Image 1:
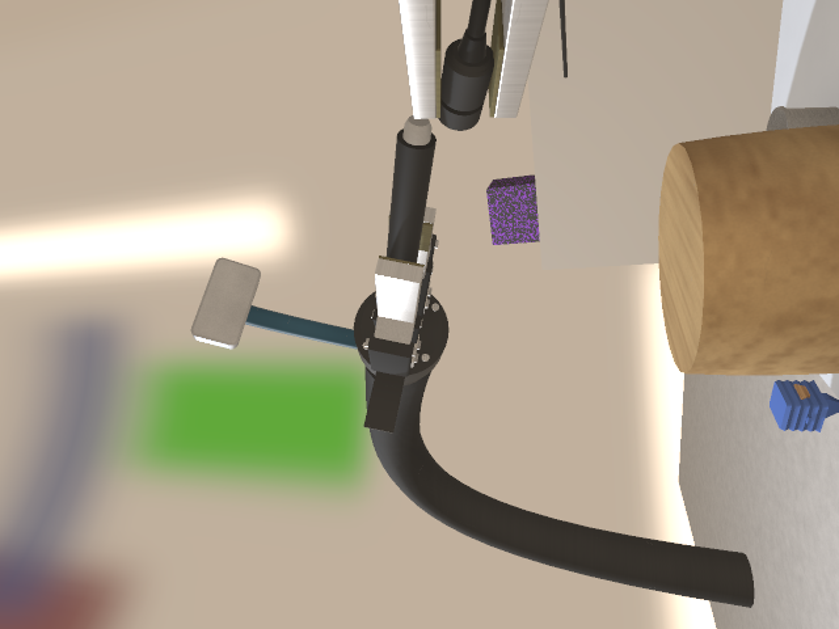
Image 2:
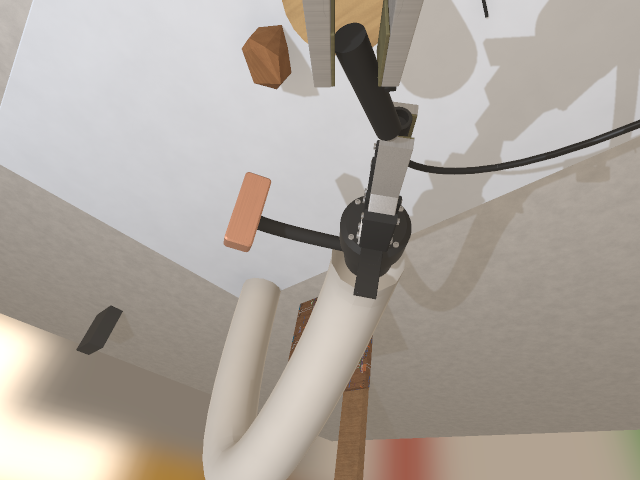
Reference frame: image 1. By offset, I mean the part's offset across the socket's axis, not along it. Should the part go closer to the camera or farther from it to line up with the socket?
Farther
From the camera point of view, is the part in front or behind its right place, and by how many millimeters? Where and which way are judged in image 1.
In front, 4.2 mm
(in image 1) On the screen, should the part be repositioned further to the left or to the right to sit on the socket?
It should be repositioned further to the right.
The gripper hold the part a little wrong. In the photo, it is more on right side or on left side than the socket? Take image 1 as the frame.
Left side
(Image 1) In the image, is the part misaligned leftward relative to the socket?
Yes
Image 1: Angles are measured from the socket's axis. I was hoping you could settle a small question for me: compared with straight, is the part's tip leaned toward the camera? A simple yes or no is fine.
No
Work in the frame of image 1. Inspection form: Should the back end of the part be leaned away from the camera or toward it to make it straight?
The back end should be leaned 20° away from the camera.
